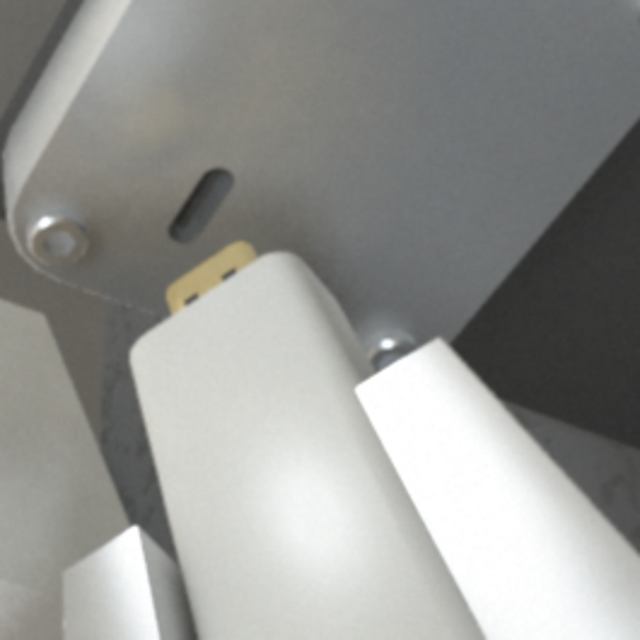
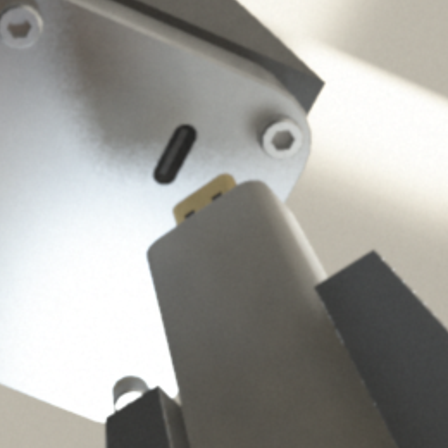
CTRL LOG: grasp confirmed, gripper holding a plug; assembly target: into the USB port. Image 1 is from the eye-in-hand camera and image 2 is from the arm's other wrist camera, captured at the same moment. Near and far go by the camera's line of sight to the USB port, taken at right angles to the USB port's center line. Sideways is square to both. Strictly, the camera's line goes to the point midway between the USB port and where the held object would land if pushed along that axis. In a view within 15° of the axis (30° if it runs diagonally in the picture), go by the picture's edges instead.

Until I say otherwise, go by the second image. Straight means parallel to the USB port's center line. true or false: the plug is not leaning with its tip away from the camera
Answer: true

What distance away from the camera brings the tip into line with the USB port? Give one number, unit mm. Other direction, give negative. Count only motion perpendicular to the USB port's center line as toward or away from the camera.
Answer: -1.0

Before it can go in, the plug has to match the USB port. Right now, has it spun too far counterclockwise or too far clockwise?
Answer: clockwise

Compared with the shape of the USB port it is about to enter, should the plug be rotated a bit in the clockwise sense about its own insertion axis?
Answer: No

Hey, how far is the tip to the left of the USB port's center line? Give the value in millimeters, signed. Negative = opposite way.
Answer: -1.1

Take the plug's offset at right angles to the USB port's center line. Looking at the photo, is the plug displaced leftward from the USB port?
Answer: No

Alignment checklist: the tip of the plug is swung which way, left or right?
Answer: right

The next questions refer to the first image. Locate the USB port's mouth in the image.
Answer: (200, 206)

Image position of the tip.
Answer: (209, 272)

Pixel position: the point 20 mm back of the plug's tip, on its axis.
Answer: (286, 467)

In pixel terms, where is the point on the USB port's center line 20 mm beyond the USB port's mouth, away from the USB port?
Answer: (264, 384)

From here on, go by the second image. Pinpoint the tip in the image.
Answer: (203, 195)

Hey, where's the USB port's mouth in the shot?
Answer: (174, 154)

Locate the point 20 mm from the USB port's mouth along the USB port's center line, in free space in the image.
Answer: (215, 248)

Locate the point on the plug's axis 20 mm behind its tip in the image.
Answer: (256, 332)

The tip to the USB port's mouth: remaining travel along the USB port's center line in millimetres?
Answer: 9.0 mm

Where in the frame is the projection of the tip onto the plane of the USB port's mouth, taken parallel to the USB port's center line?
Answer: (185, 158)

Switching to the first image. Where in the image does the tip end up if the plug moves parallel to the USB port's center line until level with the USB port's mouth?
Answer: (185, 202)

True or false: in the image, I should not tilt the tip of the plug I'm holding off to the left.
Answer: True

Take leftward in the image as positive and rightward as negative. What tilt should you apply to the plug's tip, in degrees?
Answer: -2°

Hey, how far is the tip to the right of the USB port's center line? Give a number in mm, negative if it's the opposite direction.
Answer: -1.1

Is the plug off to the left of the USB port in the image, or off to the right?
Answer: It's off to the left.
